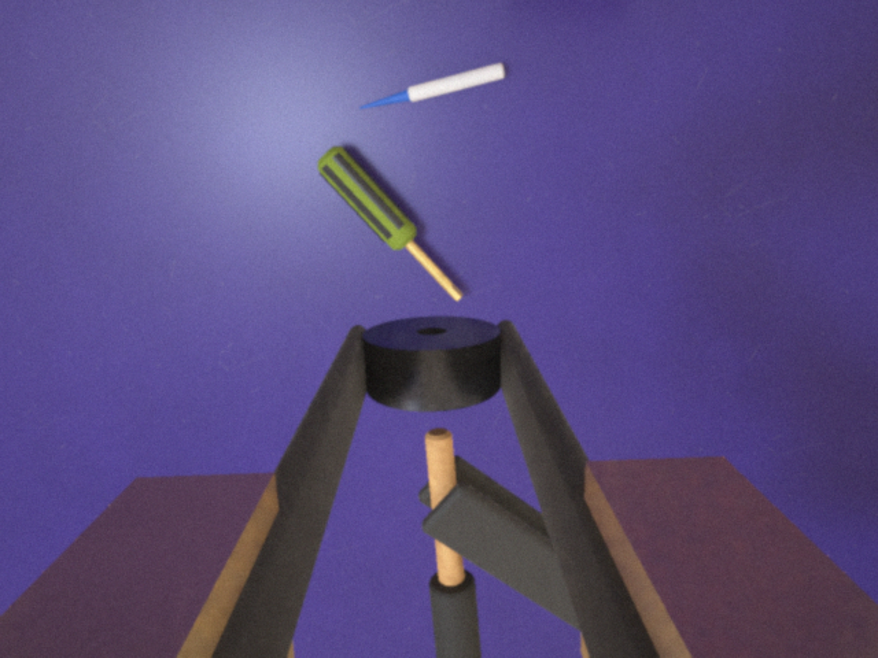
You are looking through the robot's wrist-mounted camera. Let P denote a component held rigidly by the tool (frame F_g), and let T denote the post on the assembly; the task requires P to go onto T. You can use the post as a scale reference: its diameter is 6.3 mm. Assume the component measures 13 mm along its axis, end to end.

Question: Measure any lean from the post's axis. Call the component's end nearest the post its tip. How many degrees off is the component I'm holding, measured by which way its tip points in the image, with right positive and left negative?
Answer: -3°
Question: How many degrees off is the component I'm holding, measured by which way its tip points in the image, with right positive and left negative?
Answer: -3°
